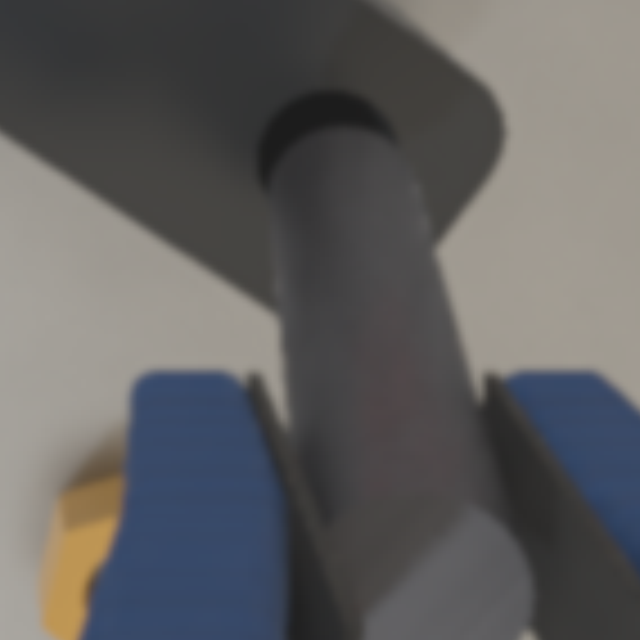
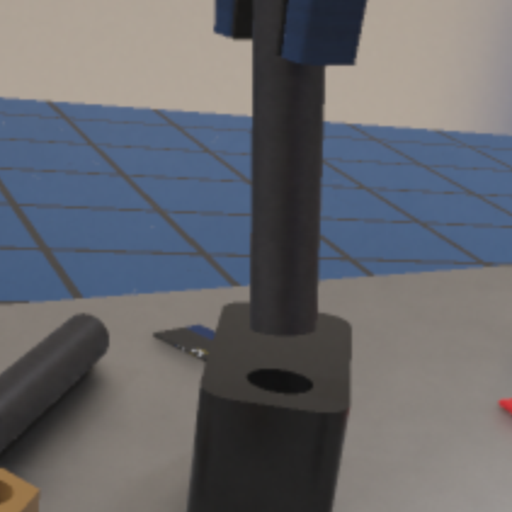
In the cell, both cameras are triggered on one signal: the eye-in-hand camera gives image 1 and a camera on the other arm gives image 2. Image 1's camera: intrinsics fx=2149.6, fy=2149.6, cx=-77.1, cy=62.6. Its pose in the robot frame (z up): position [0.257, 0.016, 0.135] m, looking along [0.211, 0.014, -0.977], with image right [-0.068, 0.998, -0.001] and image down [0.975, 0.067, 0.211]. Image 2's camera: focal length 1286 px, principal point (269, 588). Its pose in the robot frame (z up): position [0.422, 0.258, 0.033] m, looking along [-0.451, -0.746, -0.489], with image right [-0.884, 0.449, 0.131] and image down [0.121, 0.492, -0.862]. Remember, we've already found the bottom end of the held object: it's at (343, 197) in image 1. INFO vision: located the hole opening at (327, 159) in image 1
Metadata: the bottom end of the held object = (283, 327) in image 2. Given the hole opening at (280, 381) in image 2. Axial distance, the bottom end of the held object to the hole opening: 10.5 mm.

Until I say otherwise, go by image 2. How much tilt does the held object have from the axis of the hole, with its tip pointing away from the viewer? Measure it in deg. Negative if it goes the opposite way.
-4
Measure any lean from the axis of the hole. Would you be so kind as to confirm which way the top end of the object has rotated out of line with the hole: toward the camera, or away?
Away
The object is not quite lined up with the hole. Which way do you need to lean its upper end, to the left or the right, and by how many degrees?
To the right, 7°
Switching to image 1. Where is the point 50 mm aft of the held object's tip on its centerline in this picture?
(389, 452)
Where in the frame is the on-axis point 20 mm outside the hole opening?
(372, 221)
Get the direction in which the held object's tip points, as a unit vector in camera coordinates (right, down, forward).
[0.13, -0.26, 0.96]
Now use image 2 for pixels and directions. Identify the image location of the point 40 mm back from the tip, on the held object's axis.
(288, 99)
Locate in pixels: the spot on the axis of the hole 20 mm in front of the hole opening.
(294, 278)
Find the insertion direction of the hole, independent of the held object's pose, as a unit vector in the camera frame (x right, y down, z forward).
[-0.13, 0.86, 0.49]
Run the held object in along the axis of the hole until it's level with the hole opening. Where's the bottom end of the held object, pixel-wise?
(275, 380)
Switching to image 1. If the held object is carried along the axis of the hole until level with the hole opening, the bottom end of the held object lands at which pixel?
(321, 166)
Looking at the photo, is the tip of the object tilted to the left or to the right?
To the right.
